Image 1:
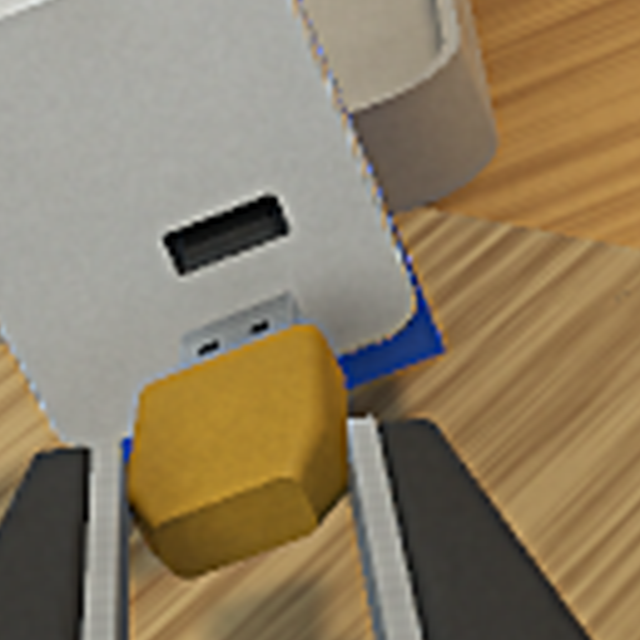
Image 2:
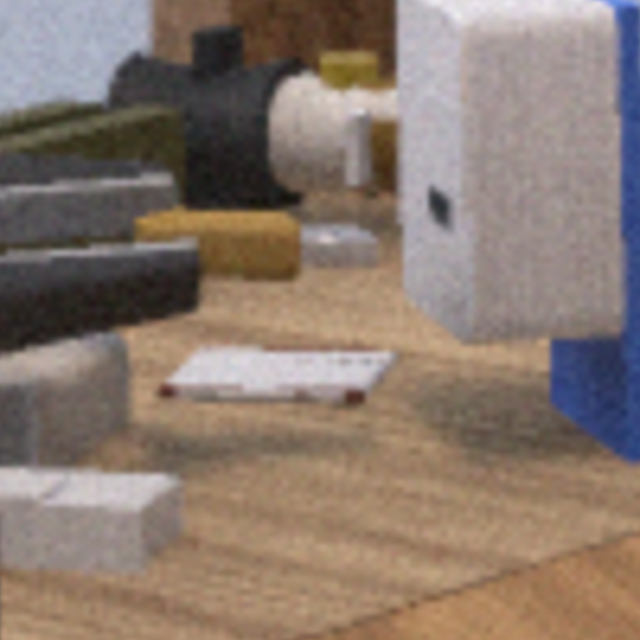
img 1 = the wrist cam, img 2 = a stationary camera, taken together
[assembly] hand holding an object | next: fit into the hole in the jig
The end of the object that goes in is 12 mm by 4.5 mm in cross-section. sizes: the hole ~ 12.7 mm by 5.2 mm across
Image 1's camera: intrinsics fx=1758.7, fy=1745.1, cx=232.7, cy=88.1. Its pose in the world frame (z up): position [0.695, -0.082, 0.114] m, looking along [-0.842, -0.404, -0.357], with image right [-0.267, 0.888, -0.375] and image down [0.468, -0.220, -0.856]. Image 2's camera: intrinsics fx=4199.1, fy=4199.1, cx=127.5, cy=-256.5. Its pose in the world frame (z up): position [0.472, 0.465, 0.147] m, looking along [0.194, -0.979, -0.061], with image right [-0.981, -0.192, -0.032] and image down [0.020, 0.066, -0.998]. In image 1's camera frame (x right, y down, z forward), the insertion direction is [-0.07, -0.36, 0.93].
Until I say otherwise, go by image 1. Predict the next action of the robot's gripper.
Swing the object's tail end 5° right and 3° away from the camera, pivoting on its tip. Turn it 2° clockwise, as seen from its tail end. Shift the object 5.7 mm towards the camera. Then push it straight in.
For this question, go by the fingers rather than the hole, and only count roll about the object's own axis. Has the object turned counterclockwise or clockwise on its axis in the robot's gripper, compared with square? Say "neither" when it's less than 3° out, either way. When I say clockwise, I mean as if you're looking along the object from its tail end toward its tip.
counterclockwise
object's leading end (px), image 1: (244, 331)
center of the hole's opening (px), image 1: (226, 234)
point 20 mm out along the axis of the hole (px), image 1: (240, 328)
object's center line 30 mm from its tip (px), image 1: (237, 492)
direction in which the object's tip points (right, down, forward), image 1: [0.03, -0.32, 0.95]
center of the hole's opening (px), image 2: (440, 208)
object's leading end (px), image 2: (371, 248)
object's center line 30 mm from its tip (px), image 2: (174, 243)
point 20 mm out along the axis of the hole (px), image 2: (310, 217)
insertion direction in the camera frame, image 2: [0.98, -0.04, 0.17]
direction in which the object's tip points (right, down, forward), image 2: [0.99, 0.04, 0.10]
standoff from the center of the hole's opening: 10.5 mm
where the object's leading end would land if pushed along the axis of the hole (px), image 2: (439, 244)
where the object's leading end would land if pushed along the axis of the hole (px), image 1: (237, 282)
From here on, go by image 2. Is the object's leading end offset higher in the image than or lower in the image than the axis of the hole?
lower
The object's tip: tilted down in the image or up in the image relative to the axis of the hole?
down
